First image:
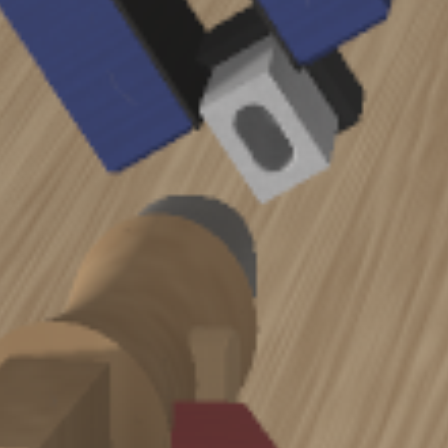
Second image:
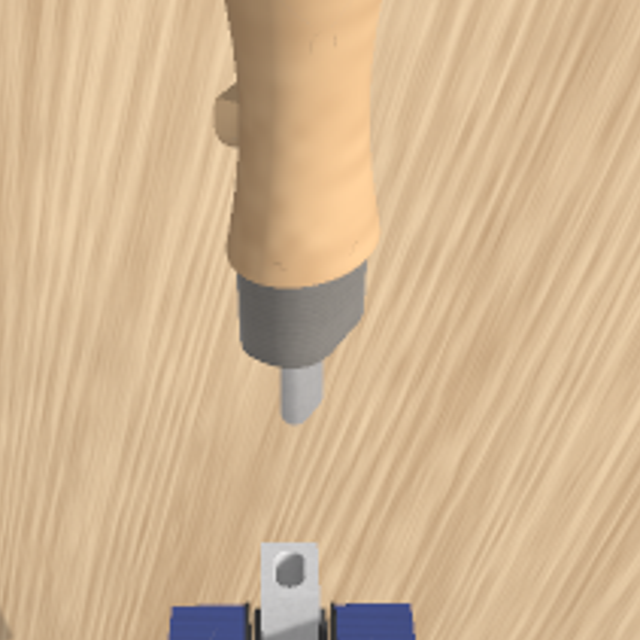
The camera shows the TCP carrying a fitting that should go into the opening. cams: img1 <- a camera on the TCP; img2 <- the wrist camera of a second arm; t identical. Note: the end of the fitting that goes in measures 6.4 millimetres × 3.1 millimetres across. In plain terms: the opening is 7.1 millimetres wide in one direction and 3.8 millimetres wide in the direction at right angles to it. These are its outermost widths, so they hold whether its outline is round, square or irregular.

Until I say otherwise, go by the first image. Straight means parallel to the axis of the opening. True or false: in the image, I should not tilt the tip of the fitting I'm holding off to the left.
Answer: False
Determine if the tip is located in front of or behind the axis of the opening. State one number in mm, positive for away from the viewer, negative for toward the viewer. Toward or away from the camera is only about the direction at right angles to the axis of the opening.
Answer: 1.3
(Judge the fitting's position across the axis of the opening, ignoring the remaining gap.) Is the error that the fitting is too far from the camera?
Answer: Yes
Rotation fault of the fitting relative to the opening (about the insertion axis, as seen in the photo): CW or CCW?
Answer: CW
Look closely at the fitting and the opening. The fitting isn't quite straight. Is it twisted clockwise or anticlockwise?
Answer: clockwise
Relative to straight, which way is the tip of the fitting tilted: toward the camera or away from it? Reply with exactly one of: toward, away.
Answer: away
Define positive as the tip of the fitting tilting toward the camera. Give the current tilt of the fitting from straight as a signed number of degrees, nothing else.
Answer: -6
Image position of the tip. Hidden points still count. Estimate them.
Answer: (221, 250)
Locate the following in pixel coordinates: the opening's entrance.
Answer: (264, 138)
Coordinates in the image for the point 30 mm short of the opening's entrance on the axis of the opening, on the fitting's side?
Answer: (228, 265)
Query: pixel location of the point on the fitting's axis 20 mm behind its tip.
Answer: (168, 317)
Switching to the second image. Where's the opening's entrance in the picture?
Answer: (289, 568)
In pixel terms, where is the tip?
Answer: (301, 408)
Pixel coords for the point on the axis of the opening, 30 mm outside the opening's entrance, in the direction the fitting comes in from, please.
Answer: (287, 365)
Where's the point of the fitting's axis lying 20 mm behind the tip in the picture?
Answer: (303, 254)
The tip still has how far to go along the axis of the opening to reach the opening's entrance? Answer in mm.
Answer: 24.3 mm
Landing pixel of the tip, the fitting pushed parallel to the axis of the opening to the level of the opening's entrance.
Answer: (301, 567)
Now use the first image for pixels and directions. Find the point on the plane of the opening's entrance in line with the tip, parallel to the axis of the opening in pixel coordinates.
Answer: (251, 148)
